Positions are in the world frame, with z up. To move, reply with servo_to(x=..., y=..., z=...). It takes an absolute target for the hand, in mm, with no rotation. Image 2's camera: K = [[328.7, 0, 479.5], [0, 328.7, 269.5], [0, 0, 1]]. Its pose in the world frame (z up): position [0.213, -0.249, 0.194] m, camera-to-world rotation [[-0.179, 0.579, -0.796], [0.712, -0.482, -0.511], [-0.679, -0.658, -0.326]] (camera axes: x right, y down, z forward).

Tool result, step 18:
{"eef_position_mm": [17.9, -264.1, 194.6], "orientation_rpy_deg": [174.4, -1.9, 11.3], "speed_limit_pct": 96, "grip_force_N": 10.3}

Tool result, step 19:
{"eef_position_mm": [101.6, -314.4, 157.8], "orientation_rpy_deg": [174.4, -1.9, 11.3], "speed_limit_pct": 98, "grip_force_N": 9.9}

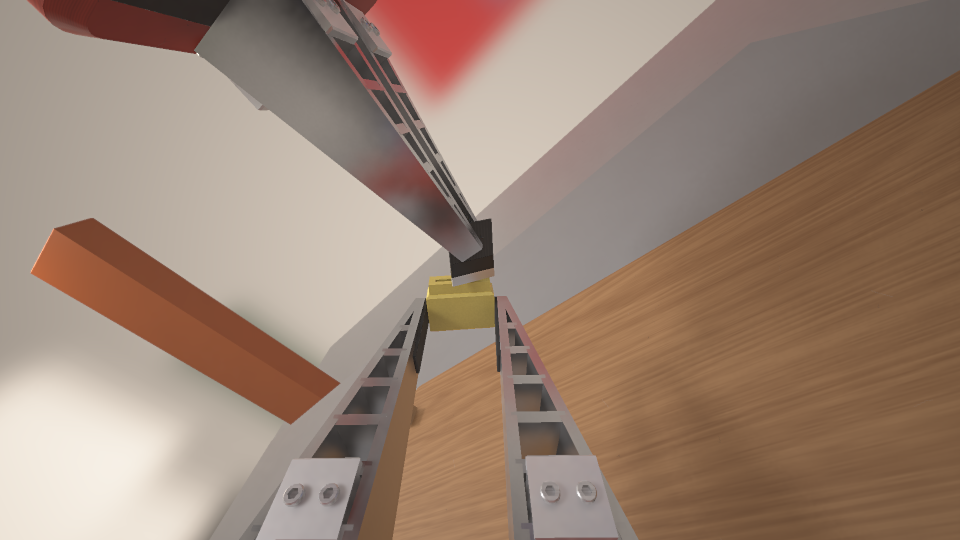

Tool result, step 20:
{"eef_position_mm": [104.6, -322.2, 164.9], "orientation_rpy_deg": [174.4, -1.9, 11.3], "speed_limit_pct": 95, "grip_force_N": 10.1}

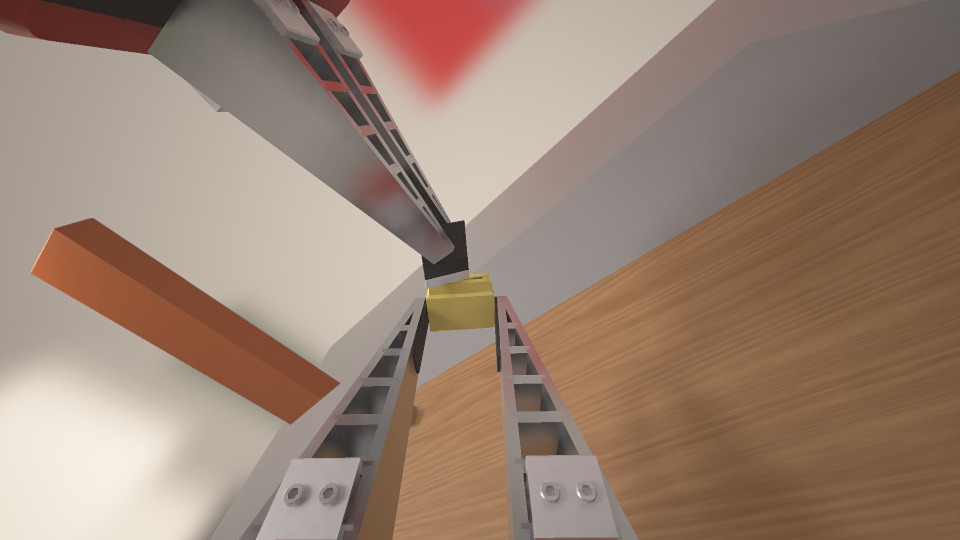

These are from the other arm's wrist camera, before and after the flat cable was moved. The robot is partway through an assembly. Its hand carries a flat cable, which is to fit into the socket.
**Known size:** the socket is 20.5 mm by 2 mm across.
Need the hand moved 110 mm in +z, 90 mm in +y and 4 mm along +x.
servo_to(x=108.6, y=-232.2, z=274.9)

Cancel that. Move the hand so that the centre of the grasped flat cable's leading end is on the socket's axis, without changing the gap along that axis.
servo_to(x=100.1, y=-319.8, z=162.0)

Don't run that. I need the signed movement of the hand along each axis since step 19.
[3.0, -7.8, 7.1]

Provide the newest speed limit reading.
95%
